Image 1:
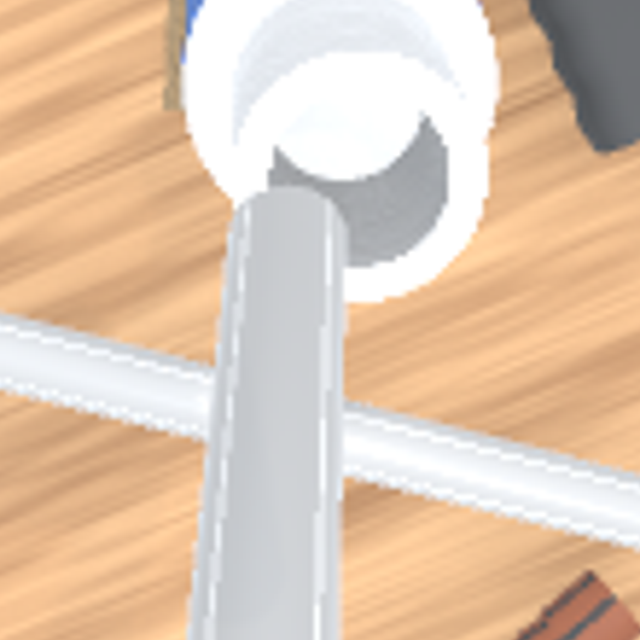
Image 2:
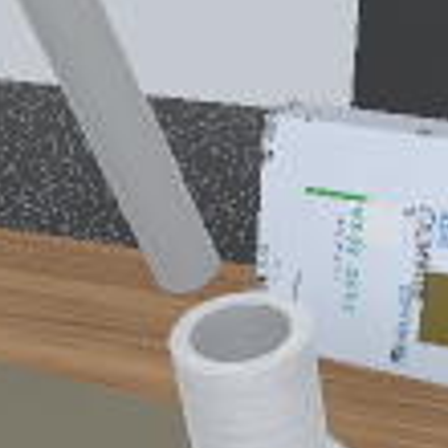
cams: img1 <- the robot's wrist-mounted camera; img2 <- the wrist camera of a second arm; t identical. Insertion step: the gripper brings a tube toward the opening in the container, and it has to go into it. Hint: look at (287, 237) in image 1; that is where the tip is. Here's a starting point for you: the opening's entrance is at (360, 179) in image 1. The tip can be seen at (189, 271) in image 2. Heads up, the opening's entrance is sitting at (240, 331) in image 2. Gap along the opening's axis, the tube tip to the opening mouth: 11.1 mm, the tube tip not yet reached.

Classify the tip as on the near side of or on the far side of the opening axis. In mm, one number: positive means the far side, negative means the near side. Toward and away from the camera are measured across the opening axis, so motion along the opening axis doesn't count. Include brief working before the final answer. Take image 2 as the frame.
Image 2: tip at (189, 271), opening at (240, 331)
Image 1: tip at (287, 237), opening at (360, 179)
Let g be the gap along the axis, d the offset away from image 2's camera, and s the offset to the right in image 2
s ≈ -6.5 mm
In image 2 it looks 11.3 mm out along the axis: 0.83 g + 0.56 d + 0.01 s = 11.3
In image 1 it looks 3.6 mm out along the axis: 0.28 g - 0.8 d - 0.53 s = 3.6
Solving: g = 11.2 mm, d = 3.7 mm
Answer: 3.7

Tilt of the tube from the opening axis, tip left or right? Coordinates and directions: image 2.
Right

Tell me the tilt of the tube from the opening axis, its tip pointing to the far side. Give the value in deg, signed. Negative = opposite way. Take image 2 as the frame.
6
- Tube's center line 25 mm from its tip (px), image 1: (277, 393)
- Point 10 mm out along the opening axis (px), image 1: (366, 211)
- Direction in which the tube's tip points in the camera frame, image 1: [0.03, -0.64, 0.77]
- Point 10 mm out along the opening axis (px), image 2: (231, 281)
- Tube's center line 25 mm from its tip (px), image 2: (132, 152)
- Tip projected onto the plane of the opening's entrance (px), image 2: (200, 326)
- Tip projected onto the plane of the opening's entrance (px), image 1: (283, 201)

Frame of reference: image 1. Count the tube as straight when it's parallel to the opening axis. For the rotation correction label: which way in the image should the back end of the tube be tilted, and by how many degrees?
Right, 5°

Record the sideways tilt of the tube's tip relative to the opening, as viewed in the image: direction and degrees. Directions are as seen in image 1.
Right, 5°
